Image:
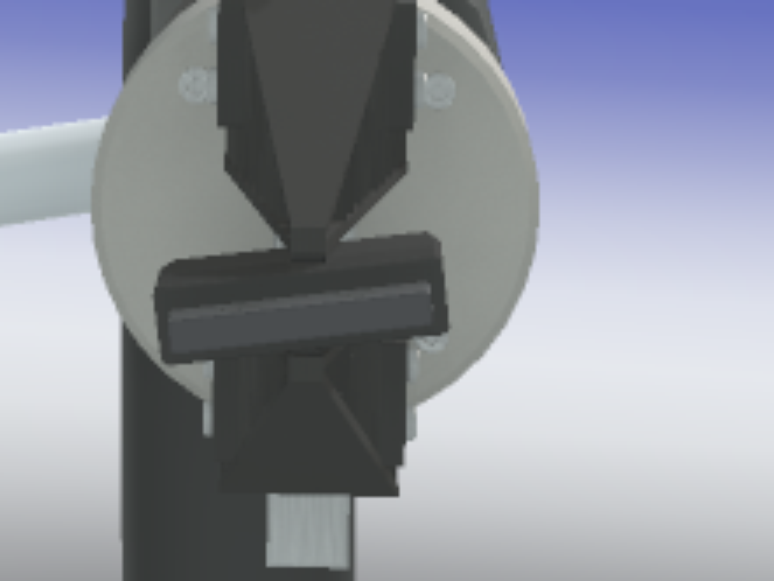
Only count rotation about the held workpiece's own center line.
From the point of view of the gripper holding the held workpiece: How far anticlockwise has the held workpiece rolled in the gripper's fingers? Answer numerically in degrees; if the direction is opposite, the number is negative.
-8
